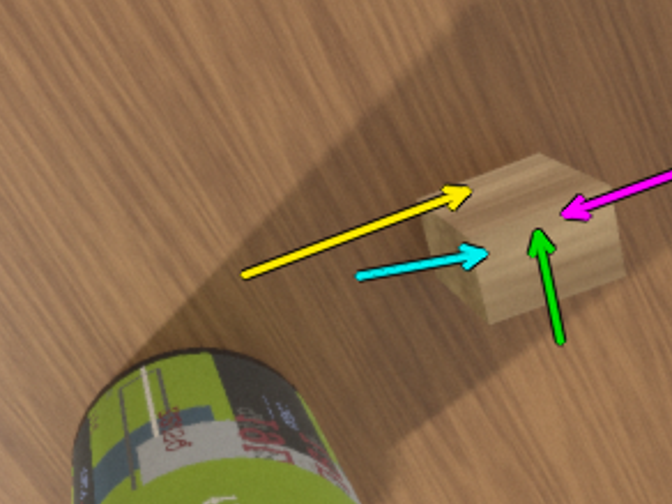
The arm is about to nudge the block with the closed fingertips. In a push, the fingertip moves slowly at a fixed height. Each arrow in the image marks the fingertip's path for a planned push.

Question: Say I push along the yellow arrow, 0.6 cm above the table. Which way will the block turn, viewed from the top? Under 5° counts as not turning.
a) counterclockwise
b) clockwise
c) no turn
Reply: b
